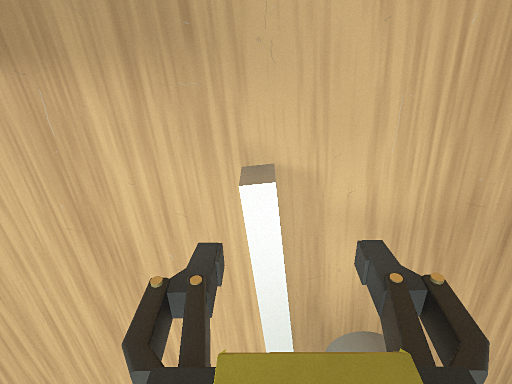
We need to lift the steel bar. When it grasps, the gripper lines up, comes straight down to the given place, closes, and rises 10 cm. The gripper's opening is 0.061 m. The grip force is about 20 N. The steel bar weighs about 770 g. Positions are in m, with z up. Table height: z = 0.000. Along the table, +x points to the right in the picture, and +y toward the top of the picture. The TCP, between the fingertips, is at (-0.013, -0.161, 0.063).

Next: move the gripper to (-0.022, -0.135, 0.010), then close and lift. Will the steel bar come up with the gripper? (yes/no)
no
